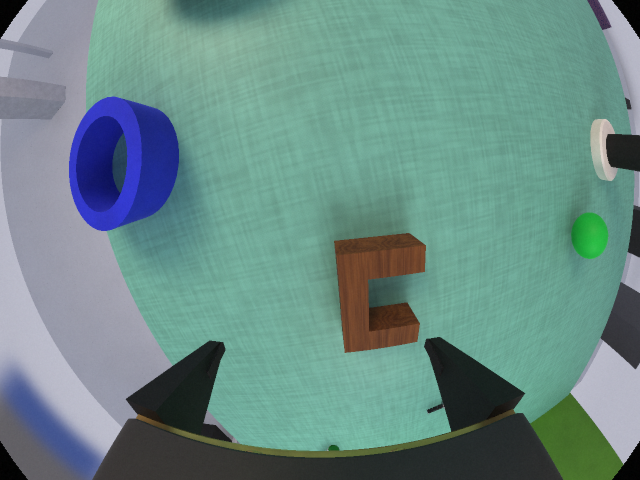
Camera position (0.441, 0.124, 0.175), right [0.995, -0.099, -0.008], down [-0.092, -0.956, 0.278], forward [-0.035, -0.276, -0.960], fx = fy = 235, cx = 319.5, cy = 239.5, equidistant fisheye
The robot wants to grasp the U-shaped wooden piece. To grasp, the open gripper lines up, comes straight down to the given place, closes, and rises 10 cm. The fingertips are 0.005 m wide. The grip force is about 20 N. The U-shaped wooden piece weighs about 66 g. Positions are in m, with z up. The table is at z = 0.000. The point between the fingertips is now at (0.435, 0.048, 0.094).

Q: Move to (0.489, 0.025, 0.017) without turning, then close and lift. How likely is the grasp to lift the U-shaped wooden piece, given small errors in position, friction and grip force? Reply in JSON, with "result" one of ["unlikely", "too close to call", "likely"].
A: {"result": "likely"}

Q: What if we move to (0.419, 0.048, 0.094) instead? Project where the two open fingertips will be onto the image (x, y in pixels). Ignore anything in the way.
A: (198, 343) and (394, 348)

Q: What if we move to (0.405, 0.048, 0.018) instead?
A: (224, 281) and (348, 281)
